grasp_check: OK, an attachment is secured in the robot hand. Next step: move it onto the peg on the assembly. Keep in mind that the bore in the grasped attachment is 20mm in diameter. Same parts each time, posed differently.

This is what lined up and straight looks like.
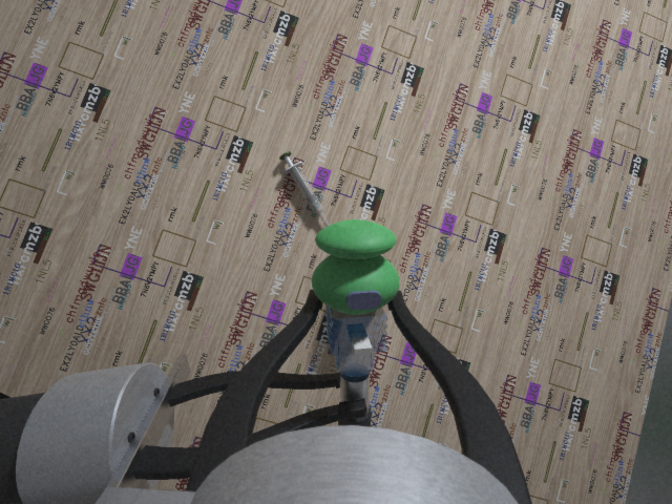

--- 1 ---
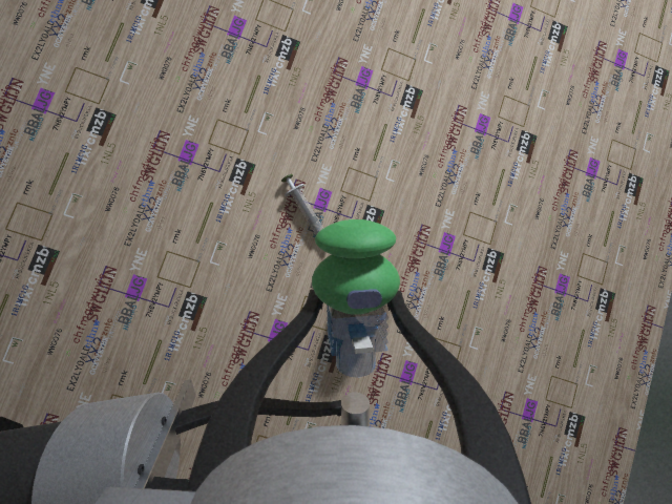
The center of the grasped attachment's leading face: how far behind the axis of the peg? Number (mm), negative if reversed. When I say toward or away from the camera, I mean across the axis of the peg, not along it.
-0.4
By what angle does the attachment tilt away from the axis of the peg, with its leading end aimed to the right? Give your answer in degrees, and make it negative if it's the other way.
1
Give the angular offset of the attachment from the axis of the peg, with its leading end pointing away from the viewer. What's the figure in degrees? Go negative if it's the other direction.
-1
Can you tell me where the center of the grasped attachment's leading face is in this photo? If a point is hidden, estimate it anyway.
x=355, y=364
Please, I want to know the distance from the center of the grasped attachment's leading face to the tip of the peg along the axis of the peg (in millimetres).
29.3 mm

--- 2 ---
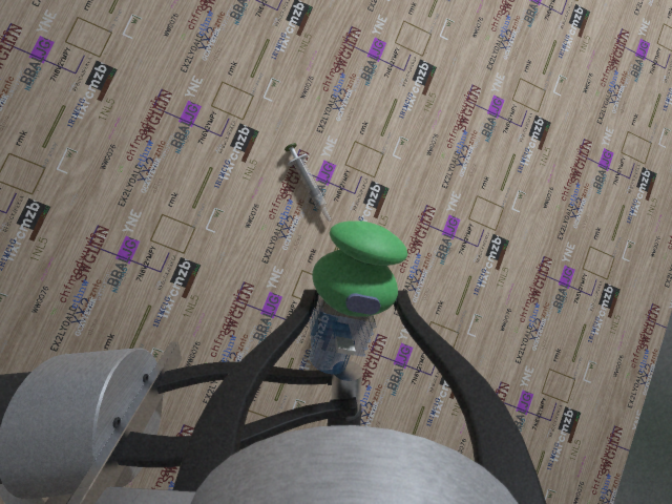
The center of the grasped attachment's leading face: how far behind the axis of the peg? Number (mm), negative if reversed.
3.3
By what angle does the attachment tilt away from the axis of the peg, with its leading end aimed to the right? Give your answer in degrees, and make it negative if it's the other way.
-14
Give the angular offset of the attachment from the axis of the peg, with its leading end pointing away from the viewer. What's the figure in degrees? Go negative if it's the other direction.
0
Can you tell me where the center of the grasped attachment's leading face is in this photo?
x=327, y=360
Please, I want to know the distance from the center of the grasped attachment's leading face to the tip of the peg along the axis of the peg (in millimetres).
3.7 mm
